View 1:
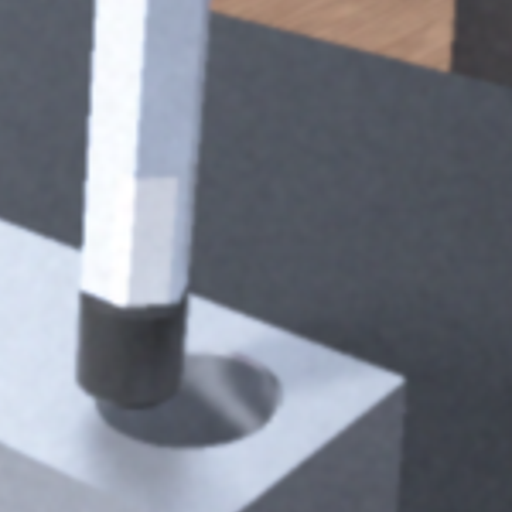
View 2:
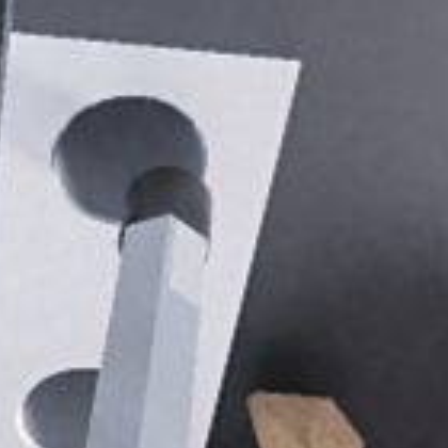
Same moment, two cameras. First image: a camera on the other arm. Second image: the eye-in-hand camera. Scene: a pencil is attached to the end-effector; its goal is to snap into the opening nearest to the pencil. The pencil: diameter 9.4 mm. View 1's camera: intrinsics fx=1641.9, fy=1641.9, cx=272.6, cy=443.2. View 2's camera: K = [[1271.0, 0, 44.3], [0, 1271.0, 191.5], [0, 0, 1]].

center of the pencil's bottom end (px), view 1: [128, 390]
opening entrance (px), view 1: [189, 394]
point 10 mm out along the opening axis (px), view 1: [188, 296]
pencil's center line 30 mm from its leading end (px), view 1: [151, 48]
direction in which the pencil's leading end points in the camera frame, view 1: [-0.10, 0.88, 0.46]
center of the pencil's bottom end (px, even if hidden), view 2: [169, 198]
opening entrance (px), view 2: [129, 162]
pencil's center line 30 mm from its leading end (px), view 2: [144, 386]
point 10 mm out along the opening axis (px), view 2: [134, 216]
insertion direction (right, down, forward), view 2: [0.00, -0.56, 0.83]
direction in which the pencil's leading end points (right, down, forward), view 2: [0.16, -0.54, 0.82]
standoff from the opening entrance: 0.002 m
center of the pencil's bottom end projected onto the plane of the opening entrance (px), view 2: [168, 189]
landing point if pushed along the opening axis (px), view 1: [128, 406]
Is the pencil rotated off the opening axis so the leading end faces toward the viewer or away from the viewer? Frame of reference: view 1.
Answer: toward
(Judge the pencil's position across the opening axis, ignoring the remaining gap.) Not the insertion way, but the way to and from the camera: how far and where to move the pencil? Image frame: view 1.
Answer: 2 mm farther from the camera
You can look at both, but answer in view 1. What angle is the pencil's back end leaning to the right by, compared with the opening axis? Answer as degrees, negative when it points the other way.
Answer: 6
